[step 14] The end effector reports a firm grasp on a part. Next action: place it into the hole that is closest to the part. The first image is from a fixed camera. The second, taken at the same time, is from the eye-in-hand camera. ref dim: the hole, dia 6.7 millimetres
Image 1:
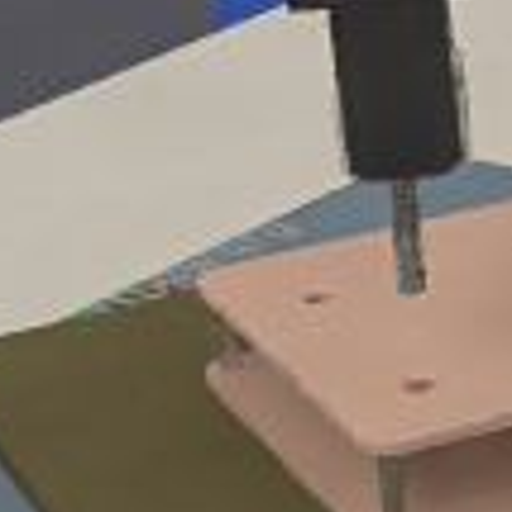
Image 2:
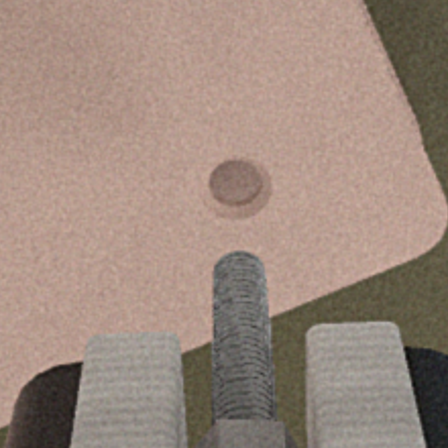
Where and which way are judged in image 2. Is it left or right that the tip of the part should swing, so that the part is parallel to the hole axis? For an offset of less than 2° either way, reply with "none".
none
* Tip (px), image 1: [411, 290]
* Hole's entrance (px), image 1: [419, 381]
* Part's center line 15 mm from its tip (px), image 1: [405, 218]
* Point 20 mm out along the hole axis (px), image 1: [411, 286]
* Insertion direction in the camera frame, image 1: [0.06, 0.96, 0.26]
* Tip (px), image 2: [239, 272]
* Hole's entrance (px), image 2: [235, 188]
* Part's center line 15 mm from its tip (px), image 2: [242, 355]
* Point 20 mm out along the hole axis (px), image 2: [238, 275]
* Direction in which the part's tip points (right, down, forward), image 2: [-0.06, -0.42, 0.91]
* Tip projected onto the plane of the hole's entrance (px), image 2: [236, 188]
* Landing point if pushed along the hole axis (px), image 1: [418, 381]
